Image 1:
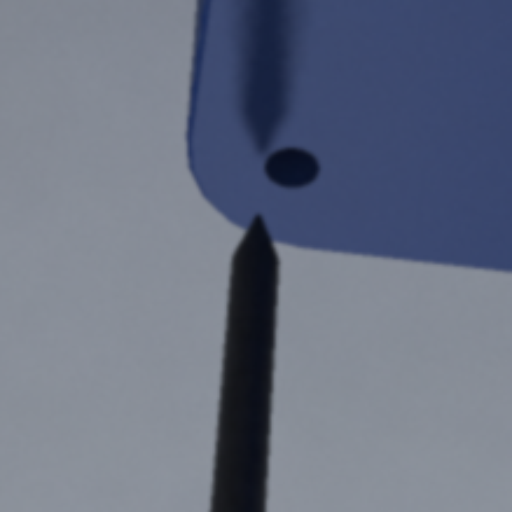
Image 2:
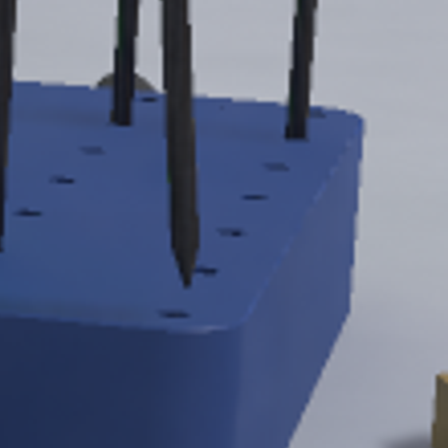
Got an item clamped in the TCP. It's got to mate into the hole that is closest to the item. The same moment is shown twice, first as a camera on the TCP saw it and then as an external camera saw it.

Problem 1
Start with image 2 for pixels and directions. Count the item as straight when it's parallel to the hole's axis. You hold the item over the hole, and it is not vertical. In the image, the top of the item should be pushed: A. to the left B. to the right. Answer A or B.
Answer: B

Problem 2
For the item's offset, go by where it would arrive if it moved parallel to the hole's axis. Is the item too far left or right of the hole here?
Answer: right

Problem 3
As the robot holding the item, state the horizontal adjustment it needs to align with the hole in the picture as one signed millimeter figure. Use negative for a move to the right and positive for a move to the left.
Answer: +1.3 mm

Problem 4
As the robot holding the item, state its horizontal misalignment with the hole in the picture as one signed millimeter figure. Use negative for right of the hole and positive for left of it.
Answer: -1.3 mm

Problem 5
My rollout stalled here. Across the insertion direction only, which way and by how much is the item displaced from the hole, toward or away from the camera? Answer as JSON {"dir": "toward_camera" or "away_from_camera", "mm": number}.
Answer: {"dir": "toward_camera", "mm": 2.2}

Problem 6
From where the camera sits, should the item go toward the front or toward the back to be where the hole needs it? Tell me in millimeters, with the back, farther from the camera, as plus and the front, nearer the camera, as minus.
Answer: +2.2 mm
